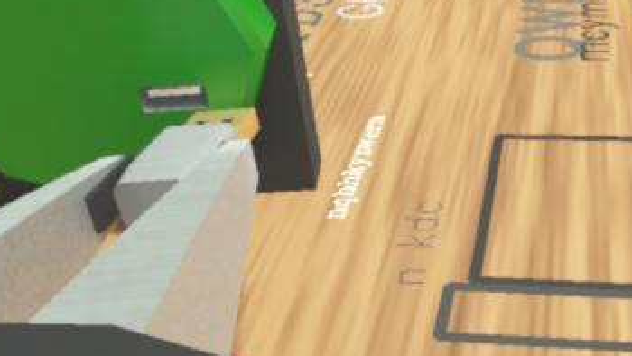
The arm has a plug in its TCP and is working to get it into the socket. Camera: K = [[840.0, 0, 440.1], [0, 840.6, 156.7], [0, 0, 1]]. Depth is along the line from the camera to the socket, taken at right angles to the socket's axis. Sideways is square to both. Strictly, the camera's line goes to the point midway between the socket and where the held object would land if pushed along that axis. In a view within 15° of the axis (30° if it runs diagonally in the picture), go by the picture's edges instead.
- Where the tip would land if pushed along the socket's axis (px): (228,117)
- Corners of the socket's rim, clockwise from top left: (136,87), (204,83), (210,107), (143,112)

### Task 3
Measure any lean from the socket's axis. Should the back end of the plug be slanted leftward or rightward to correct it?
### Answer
It should be slanted rightward.

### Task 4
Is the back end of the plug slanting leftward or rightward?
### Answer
It slants leftward.
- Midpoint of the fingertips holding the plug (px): (183,164)

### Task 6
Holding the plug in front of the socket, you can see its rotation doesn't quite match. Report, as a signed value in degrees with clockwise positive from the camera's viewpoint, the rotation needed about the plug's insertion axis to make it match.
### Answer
+4 degrees
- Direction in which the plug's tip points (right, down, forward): [0.12, -0.45, 0.88]

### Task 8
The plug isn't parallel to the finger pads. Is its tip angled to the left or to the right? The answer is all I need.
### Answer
Right
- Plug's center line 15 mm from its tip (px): (197,156)
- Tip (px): (227,120)
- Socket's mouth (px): (173,97)
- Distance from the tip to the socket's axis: 10.7 mm
